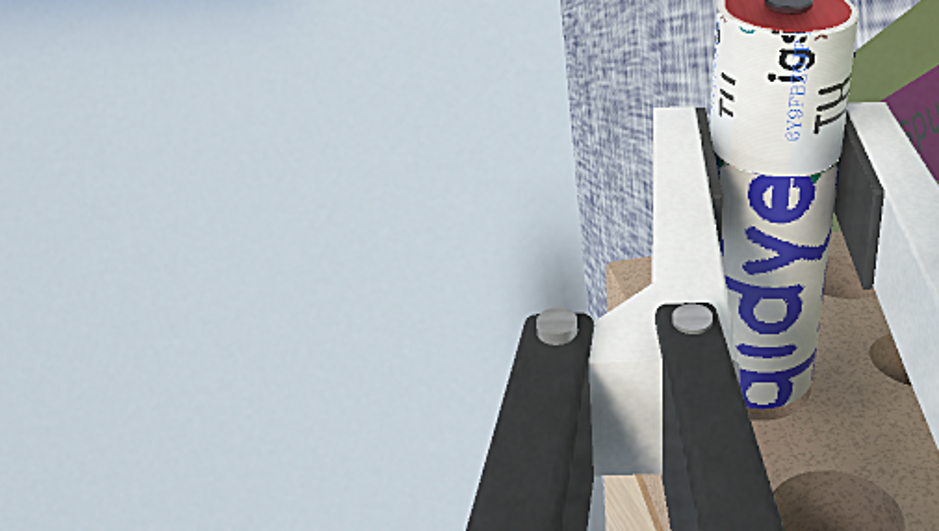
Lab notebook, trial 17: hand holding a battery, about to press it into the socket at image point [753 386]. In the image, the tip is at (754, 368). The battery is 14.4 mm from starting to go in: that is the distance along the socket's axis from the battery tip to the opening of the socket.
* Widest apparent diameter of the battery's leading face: 117 px
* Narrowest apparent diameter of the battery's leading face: 79 px
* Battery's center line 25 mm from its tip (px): (764, 254)
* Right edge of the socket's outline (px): (809, 389)
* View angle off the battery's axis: 49°
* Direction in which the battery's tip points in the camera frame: [-0.02, 0.90, 0.44]
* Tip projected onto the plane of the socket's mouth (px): (753, 436)
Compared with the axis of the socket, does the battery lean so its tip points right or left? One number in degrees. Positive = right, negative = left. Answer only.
-3
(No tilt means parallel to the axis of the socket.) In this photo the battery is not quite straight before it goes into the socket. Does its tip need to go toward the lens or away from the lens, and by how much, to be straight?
Toward the lens, 9°
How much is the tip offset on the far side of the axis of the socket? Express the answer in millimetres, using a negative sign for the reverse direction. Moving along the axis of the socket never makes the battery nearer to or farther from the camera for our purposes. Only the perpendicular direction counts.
-15.8
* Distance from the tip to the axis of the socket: 15.8 mm
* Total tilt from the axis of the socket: 9°
